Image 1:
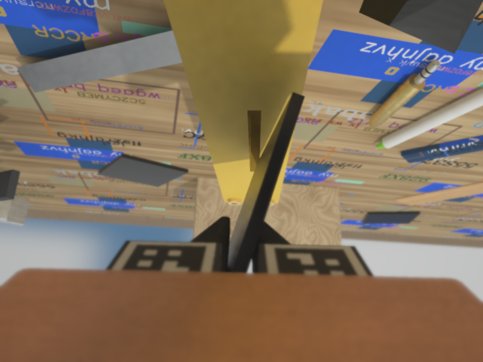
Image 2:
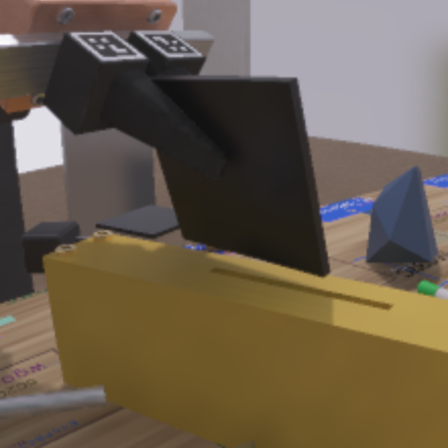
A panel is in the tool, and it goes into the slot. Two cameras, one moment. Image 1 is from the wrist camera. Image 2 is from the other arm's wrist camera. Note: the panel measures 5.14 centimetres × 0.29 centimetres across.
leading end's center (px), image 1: (275, 137)
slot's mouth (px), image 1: (254, 146)
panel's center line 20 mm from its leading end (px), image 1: (253, 201)
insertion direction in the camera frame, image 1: [0.03, -0.95, 0.31]
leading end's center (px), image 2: (250, 254)
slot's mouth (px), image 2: (294, 286)
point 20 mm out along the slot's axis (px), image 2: (295, 210)
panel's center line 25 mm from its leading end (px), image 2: (230, 173)
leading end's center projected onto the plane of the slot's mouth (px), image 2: (250, 268)
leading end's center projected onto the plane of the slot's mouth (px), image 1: (275, 124)
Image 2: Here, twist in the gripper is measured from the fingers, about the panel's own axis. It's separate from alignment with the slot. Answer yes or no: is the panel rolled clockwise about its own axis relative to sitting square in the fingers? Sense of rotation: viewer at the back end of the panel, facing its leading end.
yes
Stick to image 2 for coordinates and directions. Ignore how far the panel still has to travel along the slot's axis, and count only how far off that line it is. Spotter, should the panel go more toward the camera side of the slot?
Yes
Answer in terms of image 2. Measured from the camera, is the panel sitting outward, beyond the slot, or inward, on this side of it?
Outward
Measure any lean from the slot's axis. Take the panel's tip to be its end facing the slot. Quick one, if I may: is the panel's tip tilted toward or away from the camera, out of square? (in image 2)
Away
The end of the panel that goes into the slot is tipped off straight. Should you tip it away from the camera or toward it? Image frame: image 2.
toward
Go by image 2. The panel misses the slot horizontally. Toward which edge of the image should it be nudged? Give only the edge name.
right
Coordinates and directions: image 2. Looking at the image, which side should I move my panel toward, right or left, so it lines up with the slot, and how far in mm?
Right, 11.7 mm
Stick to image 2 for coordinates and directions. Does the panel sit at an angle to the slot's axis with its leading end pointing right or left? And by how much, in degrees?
11° right
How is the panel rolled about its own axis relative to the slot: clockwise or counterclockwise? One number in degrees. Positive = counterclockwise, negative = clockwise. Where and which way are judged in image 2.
-9
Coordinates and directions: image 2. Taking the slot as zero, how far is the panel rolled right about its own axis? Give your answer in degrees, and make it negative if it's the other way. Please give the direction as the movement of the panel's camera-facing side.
-9
